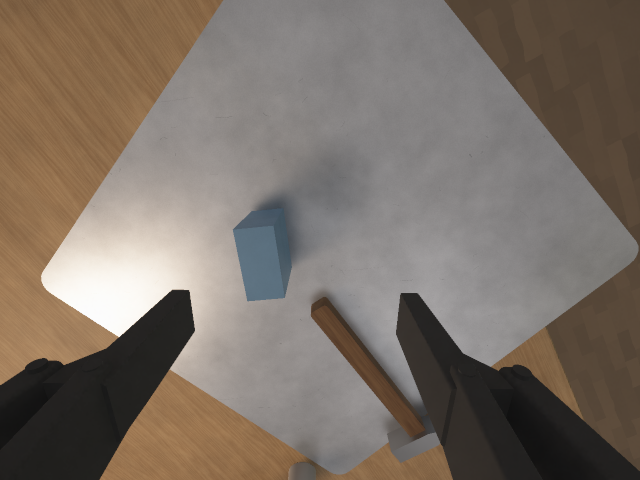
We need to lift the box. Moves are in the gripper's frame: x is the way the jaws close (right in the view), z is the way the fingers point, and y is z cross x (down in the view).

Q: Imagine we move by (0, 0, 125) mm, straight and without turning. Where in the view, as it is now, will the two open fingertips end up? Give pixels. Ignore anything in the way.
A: (253, 231) and (361, 232)

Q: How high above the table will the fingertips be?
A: 31 mm

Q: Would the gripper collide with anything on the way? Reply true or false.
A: true
